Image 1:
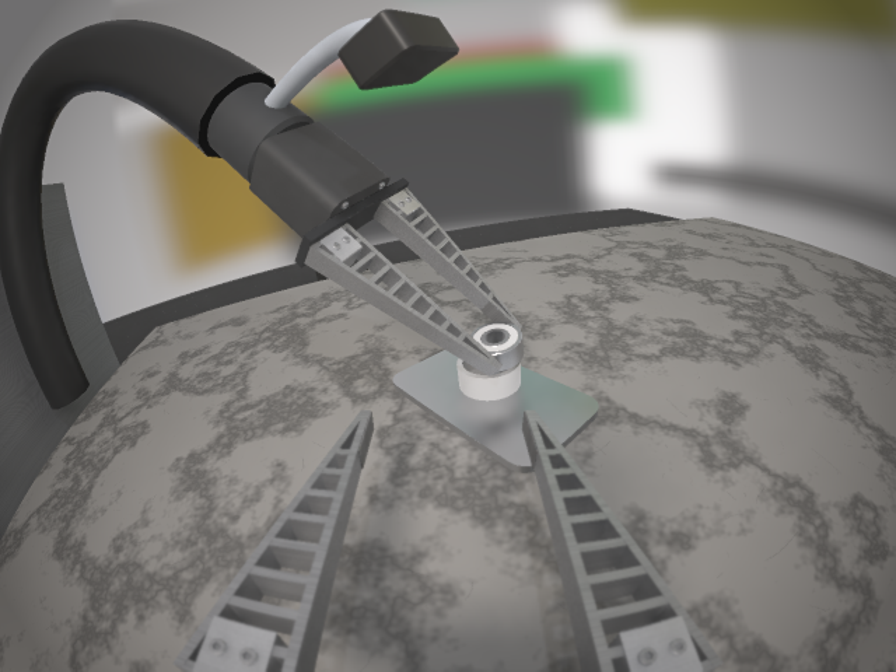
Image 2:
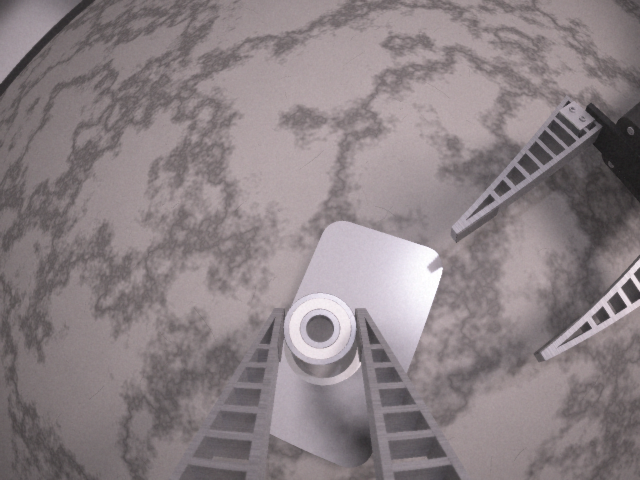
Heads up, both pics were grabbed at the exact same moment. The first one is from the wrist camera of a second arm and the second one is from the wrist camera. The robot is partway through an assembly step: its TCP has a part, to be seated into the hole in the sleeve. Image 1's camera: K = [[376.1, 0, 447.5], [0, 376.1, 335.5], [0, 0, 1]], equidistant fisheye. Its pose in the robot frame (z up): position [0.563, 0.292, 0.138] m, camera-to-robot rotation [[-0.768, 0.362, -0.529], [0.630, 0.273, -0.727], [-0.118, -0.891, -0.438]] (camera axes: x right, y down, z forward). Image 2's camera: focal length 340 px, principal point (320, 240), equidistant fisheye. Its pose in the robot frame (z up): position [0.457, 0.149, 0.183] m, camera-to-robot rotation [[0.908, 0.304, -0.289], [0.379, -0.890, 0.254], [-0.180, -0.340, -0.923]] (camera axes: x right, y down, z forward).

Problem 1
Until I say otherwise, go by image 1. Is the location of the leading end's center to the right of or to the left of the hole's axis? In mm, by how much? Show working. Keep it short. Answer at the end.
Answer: Leading end at (497, 353), hole at (488, 360)
Gap along the axis ≈ 5.6 mm
Pushed straight in, it lands at (498, 361)
Its miss has a component of 9.8 px to the right
Scale that way ≈ 1.63 px/mm
Offset = 9.8 / 1.63 = 6.0 mm
So: 6.0 mm right
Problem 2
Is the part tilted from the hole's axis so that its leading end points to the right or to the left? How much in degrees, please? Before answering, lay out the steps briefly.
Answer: Leading end at (497, 353)
10 mm back along its center line: (495, 340)
If it were straight, that would be at (496, 339)
The difference has a component of 1.3 px to the left
At about 1.7 px/mm, that's 1.3 / 1.7 = 0.8 mm
Its back end leans asin(0.8 / 10) = 5° that way, so its leading end points to the right
So: 5 degrees right
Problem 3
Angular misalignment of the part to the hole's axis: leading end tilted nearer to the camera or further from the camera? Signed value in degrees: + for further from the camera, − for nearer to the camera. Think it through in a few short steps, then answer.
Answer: Leading end at (497, 353)
10 mm back along its center line: (495, 340)
If it were straight, that would be at (496, 339)
The difference has a component of 1.3 px nearer to the camera
At about 0.78 px/mm, that's 1.3 / 0.78 = 1.7 mm
Its back end leans asin(1.7 / 10) = 10° that way, so its leading end points further from the camera
So: 10
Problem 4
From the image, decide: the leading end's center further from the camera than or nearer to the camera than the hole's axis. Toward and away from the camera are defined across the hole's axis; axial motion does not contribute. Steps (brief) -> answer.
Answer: Leading end at (497, 353), hole at (488, 360)
Gap along the axis ≈ 5.6 mm
Pushed straight in, it lands at (498, 361)
Its miss has a component of 1.7 px nearer to the camera
Scale that way ≈ 0.83 px/mm
Offset = 1.7 / 0.83 = 2.0 mm
So: Nearer
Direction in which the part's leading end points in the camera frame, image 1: [0.20, 0.80, 0.57]
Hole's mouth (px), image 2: (323, 344)
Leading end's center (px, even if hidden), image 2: (320, 331)
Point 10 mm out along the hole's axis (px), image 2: (319, 343)
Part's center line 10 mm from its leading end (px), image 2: (320, 329)
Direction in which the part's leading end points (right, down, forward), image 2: [0.00, 0.35, 0.94]
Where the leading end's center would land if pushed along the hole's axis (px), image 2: (322, 331)
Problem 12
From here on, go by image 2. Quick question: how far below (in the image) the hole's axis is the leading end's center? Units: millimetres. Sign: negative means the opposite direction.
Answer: -6.3
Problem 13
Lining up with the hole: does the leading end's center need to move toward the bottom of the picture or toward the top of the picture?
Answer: Down
